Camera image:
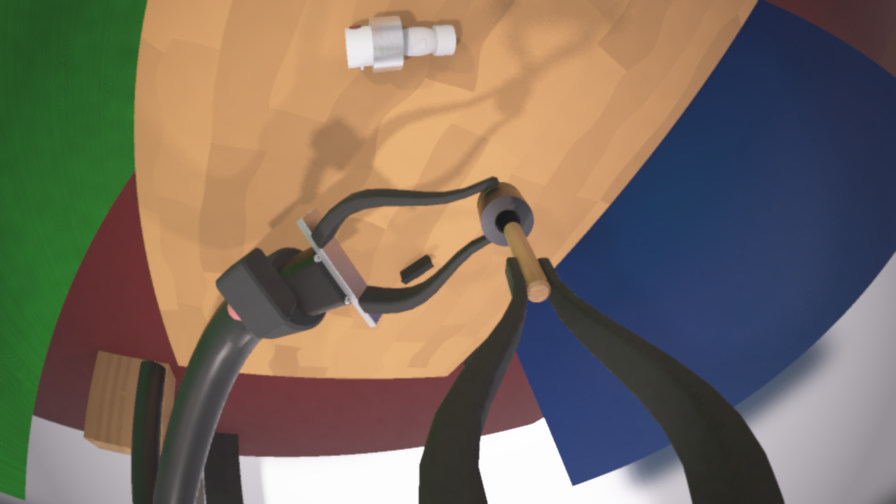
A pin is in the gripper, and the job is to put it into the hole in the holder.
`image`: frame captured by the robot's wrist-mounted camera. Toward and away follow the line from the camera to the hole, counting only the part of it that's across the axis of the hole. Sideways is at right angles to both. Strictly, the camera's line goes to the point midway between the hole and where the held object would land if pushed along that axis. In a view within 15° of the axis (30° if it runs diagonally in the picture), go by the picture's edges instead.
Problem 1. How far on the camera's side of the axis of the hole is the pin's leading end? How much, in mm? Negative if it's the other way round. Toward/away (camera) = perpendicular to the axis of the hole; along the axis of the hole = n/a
-4.2
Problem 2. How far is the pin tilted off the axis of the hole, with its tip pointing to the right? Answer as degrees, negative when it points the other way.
0
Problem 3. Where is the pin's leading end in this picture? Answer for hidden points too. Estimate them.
x=512, y=229
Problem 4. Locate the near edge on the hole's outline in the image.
x=503, y=212
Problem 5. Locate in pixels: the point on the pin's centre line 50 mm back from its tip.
x=536, y=287
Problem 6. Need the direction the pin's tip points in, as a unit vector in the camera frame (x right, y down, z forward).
[0.01, -0.42, 0.91]
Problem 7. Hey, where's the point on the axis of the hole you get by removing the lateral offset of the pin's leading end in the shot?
x=507, y=222
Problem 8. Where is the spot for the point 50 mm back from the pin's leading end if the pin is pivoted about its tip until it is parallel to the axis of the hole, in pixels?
x=536, y=287
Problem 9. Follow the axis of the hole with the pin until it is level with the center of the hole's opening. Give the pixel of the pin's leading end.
x=512, y=229
